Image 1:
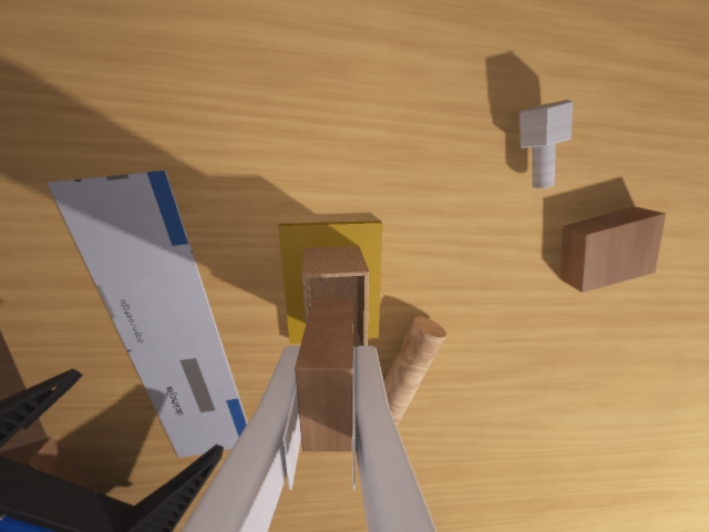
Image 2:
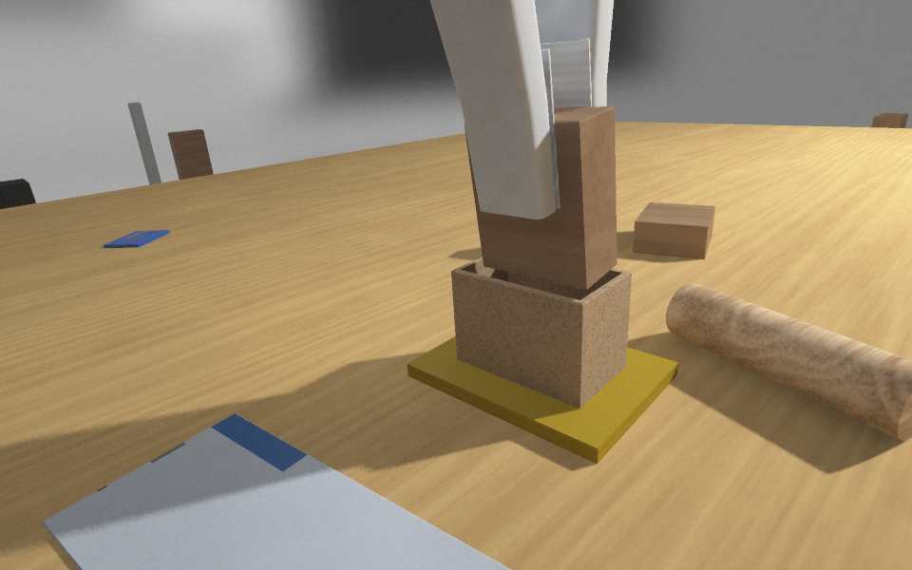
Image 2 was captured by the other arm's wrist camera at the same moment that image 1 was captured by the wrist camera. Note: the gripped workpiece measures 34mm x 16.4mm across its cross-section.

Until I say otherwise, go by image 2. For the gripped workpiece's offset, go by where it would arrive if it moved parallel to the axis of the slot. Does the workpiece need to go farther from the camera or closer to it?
Farther from the camera, by 3.6 mm.
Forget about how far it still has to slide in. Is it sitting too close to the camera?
Yes
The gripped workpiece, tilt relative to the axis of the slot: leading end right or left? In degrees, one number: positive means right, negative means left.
4
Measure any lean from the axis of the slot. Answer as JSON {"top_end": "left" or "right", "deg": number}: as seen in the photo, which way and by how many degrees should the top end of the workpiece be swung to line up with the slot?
{"top_end": "right", "deg": 4}
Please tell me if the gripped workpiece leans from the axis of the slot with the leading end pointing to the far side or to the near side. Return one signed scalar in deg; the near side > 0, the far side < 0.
-5
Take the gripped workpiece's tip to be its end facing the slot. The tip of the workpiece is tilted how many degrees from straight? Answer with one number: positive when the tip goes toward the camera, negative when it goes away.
-5°
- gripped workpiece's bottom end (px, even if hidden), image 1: (334, 332)
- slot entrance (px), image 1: (337, 320)
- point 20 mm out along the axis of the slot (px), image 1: (340, 349)
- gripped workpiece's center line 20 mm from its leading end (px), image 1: (330, 363)
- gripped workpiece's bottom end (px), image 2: (547, 266)
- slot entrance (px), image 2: (538, 270)
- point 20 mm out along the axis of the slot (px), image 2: (538, 203)
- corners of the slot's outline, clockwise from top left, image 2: (459, 269), (506, 248), (622, 272), (580, 300)
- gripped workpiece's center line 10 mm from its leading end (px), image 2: (545, 233)
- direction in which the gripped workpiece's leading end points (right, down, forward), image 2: [0.14, 0.89, 0.44]
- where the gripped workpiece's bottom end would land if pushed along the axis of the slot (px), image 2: (547, 275)
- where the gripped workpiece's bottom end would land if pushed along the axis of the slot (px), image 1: (333, 328)
